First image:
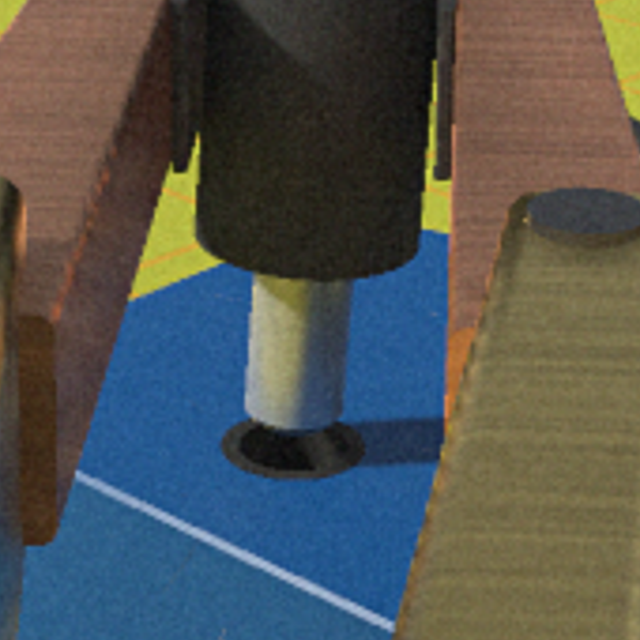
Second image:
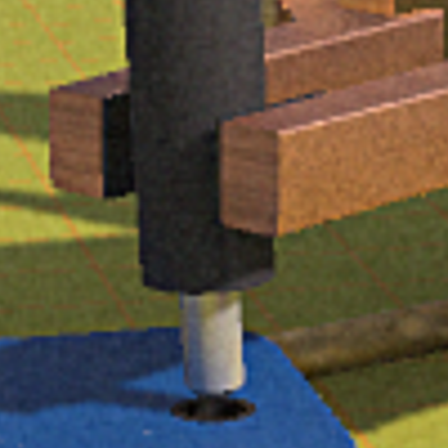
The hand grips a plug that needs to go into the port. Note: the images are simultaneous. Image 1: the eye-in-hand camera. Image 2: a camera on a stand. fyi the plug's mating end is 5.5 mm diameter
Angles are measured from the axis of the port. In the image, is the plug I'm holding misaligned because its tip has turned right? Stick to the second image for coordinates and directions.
Yes
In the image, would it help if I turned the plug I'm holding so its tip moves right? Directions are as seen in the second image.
No
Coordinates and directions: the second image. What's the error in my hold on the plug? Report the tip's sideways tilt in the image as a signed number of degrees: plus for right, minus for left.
2°
